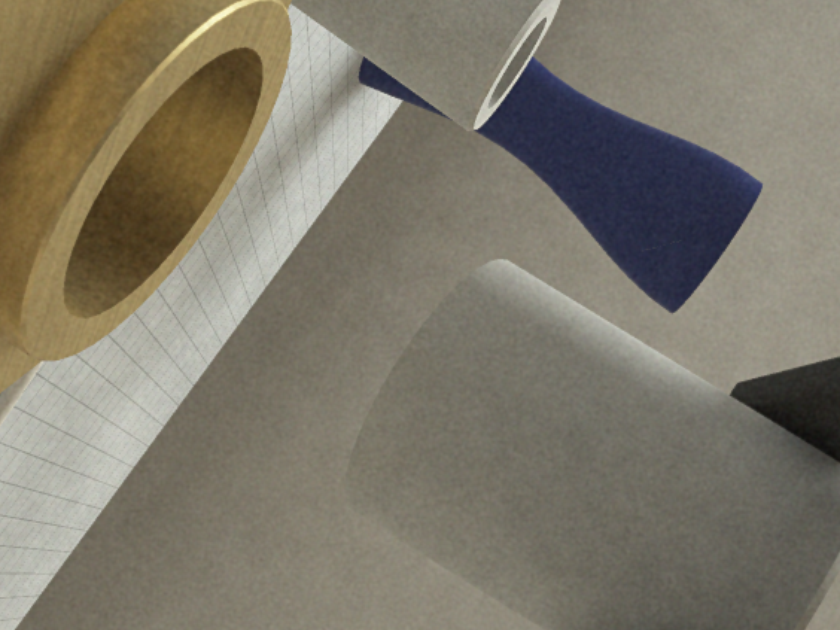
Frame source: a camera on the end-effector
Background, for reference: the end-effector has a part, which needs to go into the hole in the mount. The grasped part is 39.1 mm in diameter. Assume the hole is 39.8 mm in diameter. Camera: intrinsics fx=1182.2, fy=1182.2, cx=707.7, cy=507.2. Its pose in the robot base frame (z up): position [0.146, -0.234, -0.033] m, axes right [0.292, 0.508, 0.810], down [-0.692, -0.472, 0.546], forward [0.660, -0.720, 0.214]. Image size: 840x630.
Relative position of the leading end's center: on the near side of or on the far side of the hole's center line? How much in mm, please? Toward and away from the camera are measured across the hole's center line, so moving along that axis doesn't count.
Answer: far side, 1.8 mm

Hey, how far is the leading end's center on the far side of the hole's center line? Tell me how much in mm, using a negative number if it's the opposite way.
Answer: +1.8

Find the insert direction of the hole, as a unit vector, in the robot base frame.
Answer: [0.00, 0.00, -1.00]

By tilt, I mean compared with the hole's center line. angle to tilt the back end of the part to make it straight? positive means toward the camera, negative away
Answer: -14°

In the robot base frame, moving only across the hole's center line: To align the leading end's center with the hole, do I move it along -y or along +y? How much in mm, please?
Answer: +y, 3.2 mm

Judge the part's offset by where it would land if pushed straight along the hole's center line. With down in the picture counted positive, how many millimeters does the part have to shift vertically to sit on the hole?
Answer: -2.8 mm

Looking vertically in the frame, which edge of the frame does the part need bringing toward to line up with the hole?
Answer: The top edge

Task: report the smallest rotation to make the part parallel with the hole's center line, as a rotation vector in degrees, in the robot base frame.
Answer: [12, 8, 0]
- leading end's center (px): (434, 388)
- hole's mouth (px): (168, 186)
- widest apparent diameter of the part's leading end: 293 px
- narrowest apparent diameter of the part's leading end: 82 px
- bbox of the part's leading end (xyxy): [344, 259, 515, 512]
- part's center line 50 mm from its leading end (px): (754, 584)
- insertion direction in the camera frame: [-0.81, -0.55, -0.21]
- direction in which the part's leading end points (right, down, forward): [-0.85, -0.52, 0.03]
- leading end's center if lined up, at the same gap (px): (446, 370)
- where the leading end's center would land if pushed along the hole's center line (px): (160, 206)
